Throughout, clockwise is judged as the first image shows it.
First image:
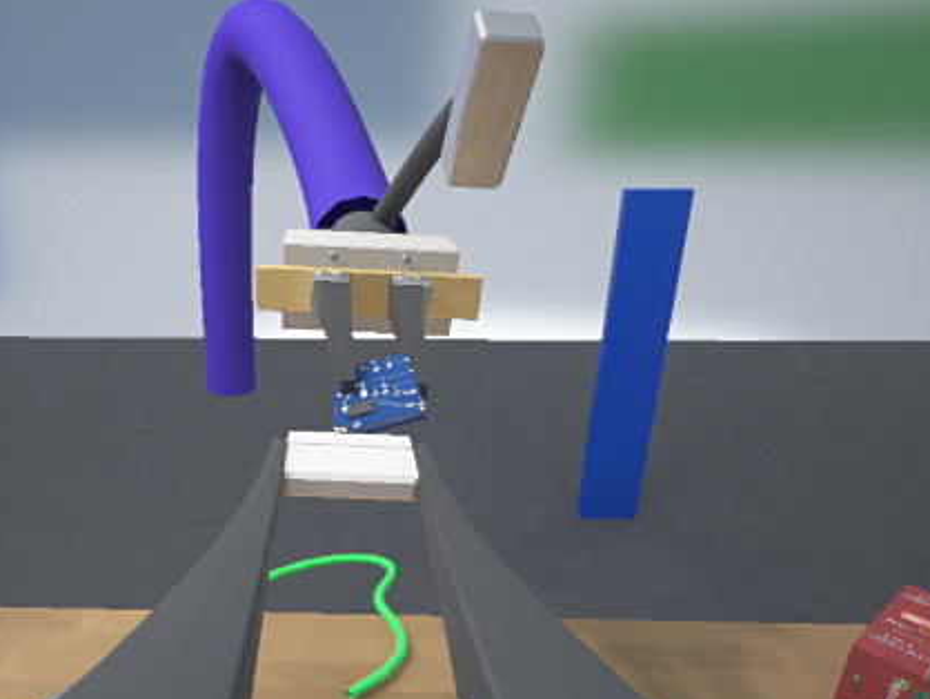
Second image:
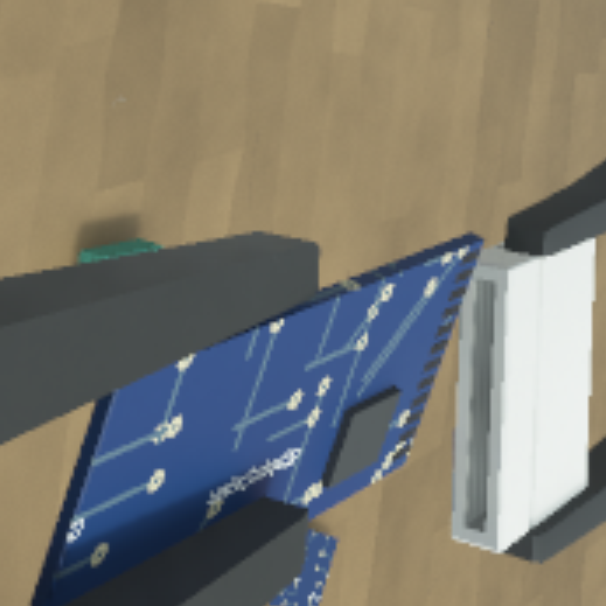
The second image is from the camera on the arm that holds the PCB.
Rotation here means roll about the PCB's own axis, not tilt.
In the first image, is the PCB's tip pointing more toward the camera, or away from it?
toward
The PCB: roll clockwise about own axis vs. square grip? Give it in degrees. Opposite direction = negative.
-18
